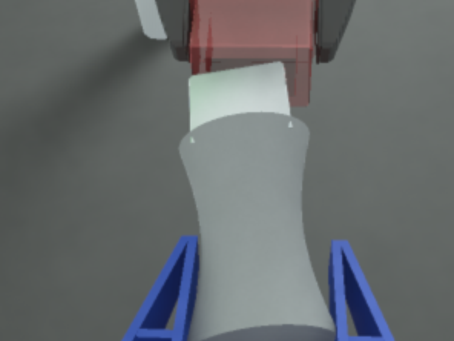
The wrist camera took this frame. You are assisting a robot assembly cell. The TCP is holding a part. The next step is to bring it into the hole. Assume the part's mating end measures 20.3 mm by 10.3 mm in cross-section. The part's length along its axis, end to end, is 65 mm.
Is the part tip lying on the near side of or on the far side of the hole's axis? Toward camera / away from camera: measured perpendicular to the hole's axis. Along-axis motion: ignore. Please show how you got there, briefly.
Tip at x=239, y=86, hole at x=251, y=77
Gap along the axis ≈ 8.4 mm
Pushed straight in, it lands at x=241, y=61
Its miss has a component of 15.1 px to the near side
Scale that way ≈ 3.66 px/mm
Offset = 15.1 / 3.66 = 4.1 mm
=> Near side
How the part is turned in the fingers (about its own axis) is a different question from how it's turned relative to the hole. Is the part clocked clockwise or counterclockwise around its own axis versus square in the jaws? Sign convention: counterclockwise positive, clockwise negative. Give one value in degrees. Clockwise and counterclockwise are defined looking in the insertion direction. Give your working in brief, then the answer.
Across its tip, its midline runs from x=195, y=93 to x=283, y=79
Square in the fingers, that would run from x=194, y=88 to x=283, y=84
So it's rolled about 8° counterclockwise
=> 8
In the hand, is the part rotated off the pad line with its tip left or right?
Left
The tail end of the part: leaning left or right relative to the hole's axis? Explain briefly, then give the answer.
Tip at x=239, y=86
50 mm back along its center line: x=255, y=275
If it were straight, that would be at x=225, y=271
The difference has a component of 29.6 px right
At about 5.59 px/mm, that's 29.6 / 5.59 = 5.3 mm
Its tail end leans asin(5.3 / 50) = 6° that way, so its tip points left
=> Right
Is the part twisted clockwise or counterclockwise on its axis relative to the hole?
Counterclockwise
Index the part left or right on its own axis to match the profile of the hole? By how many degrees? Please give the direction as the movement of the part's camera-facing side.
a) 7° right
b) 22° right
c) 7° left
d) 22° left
a
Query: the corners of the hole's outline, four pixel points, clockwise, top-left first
x=204, y=57, x=296, y=58, x=295, y=96, x=208, y=95
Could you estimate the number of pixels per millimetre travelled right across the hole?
4.4
